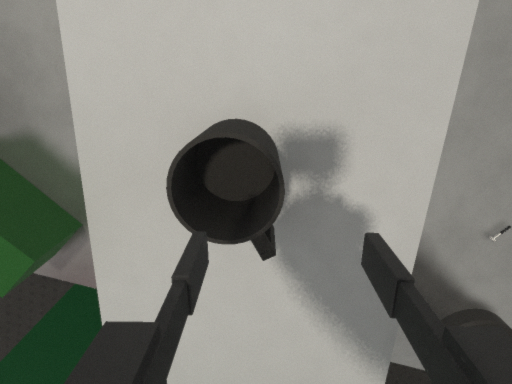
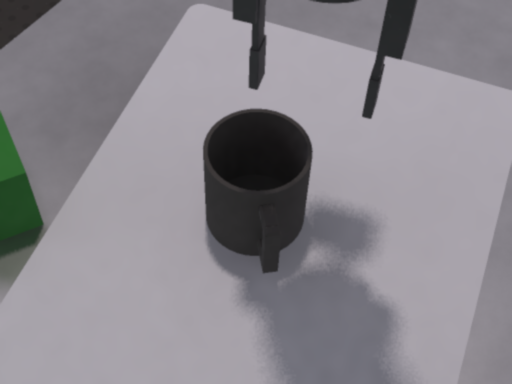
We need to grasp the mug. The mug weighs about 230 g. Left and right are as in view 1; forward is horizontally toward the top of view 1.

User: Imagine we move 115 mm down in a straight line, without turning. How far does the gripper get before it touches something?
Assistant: All the way
